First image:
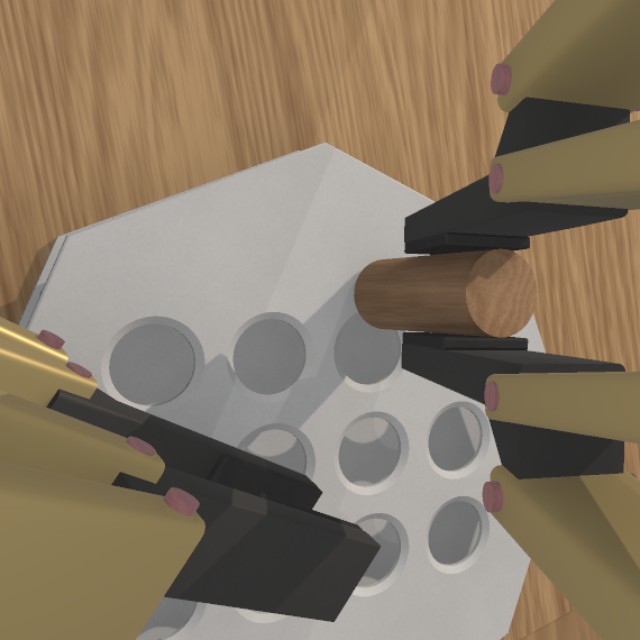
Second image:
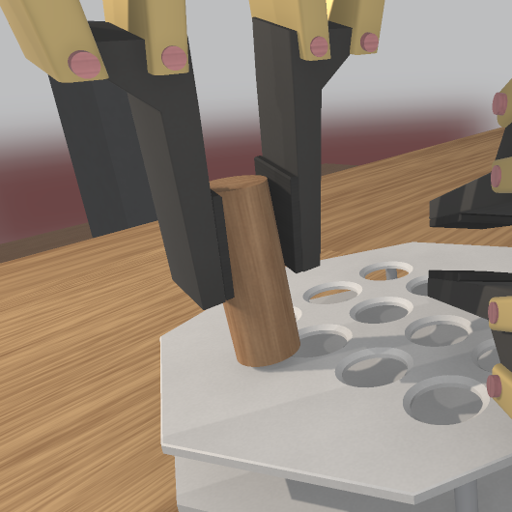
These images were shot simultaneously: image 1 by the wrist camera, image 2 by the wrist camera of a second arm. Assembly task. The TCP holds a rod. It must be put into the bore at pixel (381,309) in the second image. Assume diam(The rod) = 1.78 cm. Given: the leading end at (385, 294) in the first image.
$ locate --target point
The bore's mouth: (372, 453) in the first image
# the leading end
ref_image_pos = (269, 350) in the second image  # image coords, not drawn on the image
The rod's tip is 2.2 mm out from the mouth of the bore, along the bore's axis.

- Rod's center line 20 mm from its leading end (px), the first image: (426, 293)
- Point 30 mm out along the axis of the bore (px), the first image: (434, 481)
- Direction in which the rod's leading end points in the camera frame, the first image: [-0.55, 0.00, 0.84]
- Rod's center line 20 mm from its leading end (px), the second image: (254, 287)
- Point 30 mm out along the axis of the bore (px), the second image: (372, 225)
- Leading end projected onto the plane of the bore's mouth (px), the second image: (270, 356)
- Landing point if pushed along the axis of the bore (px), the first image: (381, 293)

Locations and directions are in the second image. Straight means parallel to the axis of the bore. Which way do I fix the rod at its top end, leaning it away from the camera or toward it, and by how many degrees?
Away from the camera, 2°

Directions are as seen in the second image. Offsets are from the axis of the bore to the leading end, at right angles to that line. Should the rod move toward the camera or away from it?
away

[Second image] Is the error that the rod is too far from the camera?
No

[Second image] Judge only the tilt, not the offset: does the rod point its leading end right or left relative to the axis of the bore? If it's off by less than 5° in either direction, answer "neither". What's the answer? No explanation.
neither
